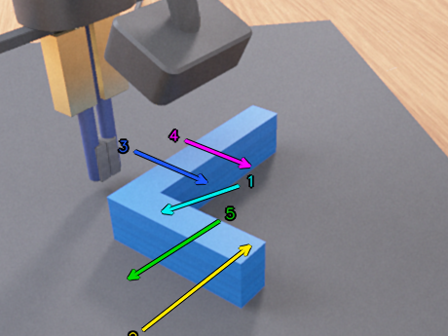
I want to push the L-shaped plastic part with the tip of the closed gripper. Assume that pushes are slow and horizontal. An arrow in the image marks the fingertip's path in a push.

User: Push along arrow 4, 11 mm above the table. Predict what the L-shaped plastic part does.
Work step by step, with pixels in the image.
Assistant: The push goes from (186, 140) to (248, 165).
In the image, it goes mostly right.
The center of mass is at (200, 195). Projected to the push's height, it's at (201, 201).
The push's line passes above the center of mass.
Pushing right, above the center of mass, turns it clockwise.
Answer: It slides, and turns clockwise by about 20° (seen from above).
